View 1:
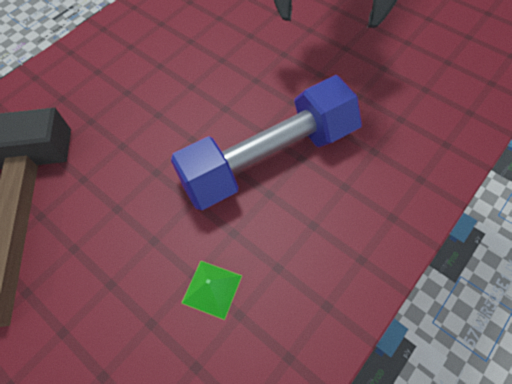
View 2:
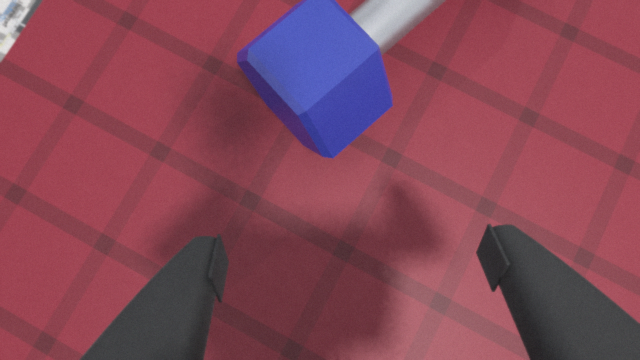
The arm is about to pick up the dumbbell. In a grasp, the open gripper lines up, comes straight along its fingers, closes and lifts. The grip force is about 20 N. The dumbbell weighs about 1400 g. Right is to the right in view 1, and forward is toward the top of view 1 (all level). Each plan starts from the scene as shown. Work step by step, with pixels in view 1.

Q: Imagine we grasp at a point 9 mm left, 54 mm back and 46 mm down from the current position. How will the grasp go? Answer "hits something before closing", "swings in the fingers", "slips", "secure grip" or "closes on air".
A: Open fingertips: (282, 92) and (357, 100)
Their height above the table: 32 mm
Way in: clear.
The fingers overlap it by 19 mm from their tips.
They meet a corner or a slope.
That's too steep for friction to hold.
Answer: slips

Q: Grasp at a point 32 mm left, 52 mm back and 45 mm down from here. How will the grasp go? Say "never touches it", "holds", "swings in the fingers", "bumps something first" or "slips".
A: Open fingertips: (261, 90) and (335, 98)
Their height above the table: 32 mm
Way in: a finger hits the dumbbell at (337, 81).
Answer: bumps something first

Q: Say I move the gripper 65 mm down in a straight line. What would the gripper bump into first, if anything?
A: Path of the gripper's tip: (329, 23) to (322, 70)
Height above the table: 78 mm to 13 mm
Nothing is in the way.
Answer: Nothing
